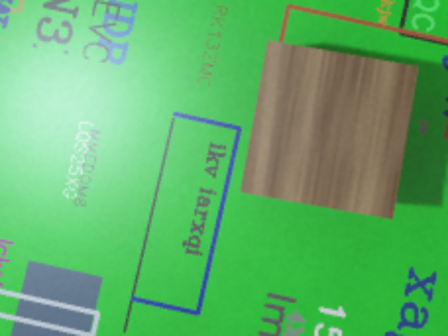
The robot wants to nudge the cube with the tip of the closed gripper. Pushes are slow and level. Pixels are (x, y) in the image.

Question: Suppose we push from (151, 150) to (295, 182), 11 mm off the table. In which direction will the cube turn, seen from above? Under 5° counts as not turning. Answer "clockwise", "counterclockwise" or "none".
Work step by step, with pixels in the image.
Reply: In the image, it goes mostly right.
The center of mass is at (328, 126).
The push's line passes below the center of mass.
Pushing right, below the center of mass, turns it counterclockwise.
Answer: counterclockwise
